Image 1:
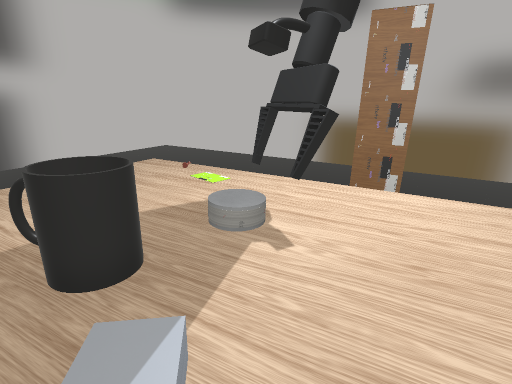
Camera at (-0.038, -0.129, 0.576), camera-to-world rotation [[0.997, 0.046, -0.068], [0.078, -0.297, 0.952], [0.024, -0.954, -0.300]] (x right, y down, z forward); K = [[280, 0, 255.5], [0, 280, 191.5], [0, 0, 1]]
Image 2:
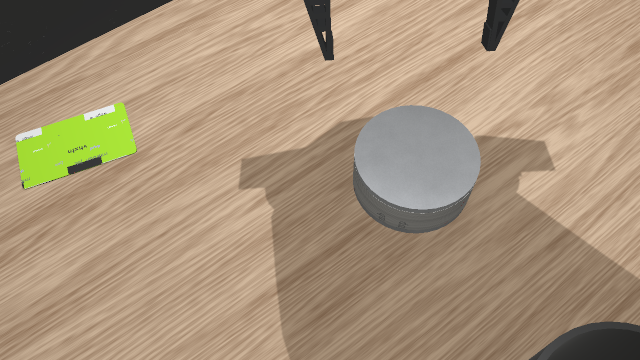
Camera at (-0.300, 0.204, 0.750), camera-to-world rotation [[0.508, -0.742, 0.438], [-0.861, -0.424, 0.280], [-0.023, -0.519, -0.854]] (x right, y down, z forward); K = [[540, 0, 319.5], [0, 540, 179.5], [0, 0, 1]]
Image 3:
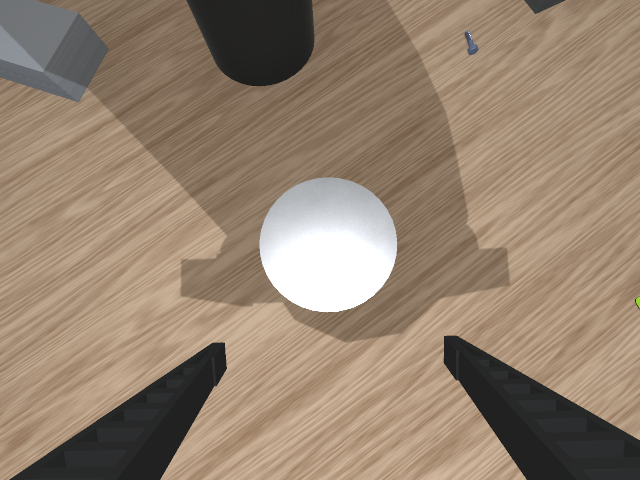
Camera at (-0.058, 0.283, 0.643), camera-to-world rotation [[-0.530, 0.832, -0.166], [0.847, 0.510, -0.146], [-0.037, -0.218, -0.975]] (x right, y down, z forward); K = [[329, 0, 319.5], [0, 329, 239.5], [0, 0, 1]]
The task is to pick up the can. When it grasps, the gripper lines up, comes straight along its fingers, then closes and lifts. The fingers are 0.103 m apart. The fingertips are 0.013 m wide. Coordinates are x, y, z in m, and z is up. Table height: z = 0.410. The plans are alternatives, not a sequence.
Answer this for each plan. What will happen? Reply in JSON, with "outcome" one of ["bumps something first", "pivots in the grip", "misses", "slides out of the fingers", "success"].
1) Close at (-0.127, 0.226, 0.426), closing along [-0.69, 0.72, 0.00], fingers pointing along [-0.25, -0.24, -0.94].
{"outcome": "slides out of the fingers"}
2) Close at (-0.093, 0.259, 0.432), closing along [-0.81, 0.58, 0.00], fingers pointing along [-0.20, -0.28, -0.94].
{"outcome": "success"}
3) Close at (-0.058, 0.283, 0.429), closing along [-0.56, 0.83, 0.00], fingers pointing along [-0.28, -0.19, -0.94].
{"outcome": "slides out of the fingers"}
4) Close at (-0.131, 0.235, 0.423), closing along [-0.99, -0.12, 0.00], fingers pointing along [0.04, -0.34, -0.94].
{"outcome": "bumps something first"}
